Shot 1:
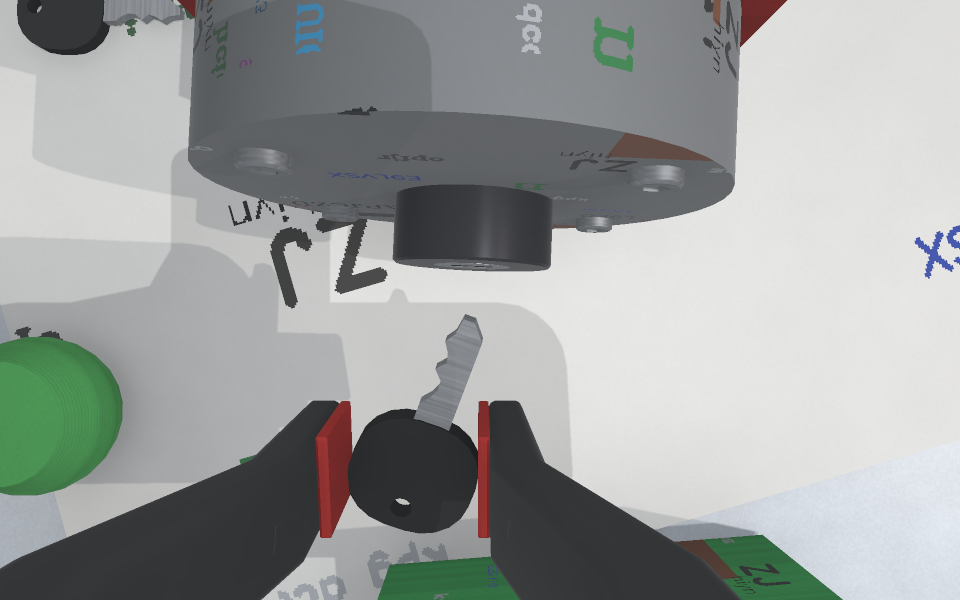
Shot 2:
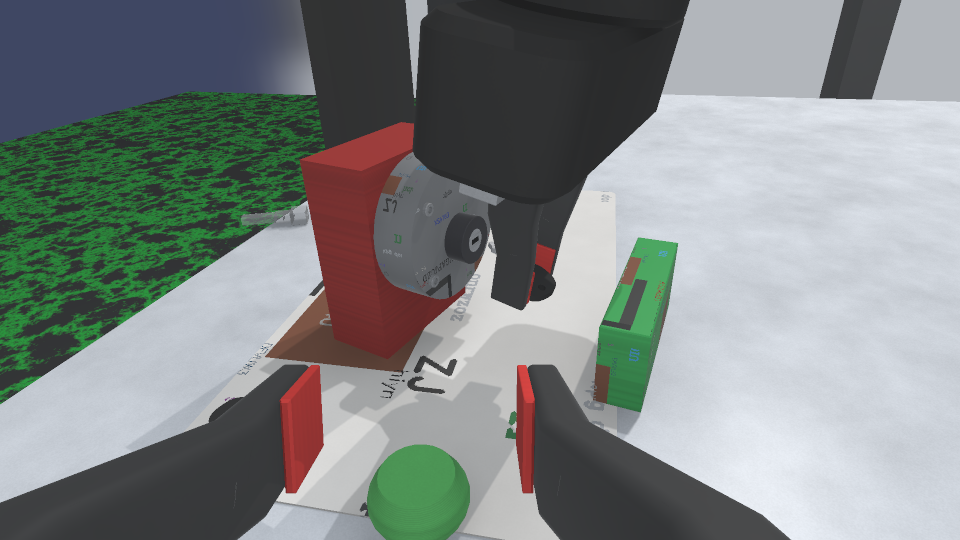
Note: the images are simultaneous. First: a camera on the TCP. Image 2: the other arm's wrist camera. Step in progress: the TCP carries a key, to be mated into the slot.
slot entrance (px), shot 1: [471, 266]
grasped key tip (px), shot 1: [470, 318]
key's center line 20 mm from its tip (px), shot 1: [433, 418]
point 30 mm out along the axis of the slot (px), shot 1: [463, 447]
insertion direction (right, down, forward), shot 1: [0.04, -1.00, 0.01]
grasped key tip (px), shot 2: [489, 243]
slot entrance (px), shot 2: [475, 240]
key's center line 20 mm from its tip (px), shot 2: [515, 266]
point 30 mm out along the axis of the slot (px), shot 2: [526, 252]
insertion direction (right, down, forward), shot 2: [-0.86, -0.22, 0.46]
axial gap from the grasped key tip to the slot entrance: 9 mm
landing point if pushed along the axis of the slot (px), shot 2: [475, 240]
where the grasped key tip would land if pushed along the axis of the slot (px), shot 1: [472, 266]
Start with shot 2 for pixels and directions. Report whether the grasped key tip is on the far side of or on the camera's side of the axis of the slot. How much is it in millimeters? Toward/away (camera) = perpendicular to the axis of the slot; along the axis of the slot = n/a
0 mm
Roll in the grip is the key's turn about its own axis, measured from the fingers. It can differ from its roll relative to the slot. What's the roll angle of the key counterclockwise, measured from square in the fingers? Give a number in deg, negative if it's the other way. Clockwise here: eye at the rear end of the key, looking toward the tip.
4
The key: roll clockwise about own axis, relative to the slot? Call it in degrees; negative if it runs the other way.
0
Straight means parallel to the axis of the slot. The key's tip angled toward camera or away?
away
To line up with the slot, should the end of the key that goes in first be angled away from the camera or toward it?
toward
